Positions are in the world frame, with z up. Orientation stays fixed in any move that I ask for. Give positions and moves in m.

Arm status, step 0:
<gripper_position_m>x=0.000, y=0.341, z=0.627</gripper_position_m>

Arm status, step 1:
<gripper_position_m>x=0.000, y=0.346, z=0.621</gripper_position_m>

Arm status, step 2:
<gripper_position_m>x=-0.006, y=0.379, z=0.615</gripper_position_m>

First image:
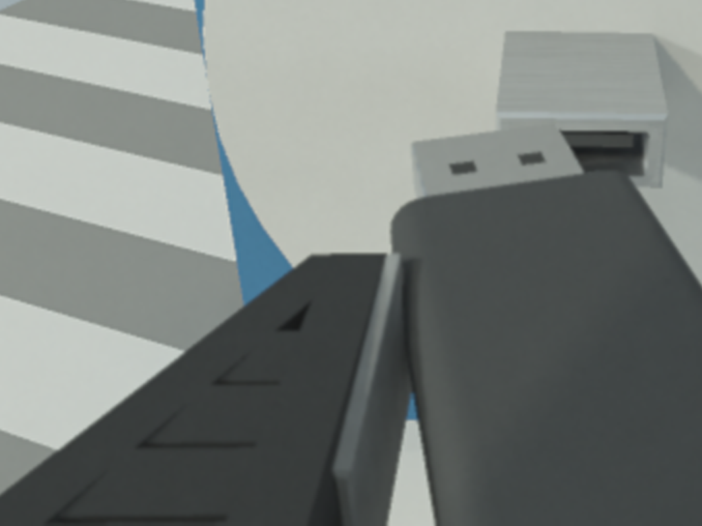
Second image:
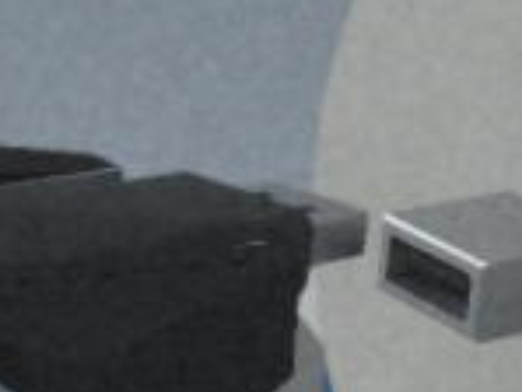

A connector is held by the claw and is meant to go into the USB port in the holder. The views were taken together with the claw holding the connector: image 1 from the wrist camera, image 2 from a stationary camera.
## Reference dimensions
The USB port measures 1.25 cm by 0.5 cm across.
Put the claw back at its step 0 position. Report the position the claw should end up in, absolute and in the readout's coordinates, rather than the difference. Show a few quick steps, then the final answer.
Now at x=-0.006, y=0.379, z=0.615
Move by x=0.006, y=-0.038, z=0.012
x: -0.006 + 0.006 = 0.000
y: 0.379 - 0.038 = 0.341
z: 0.615 + 0.012 = 0.627
Answer: x=0.000, y=0.341, z=0.627

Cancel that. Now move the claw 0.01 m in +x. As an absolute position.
x=0.004, y=0.379, z=0.615
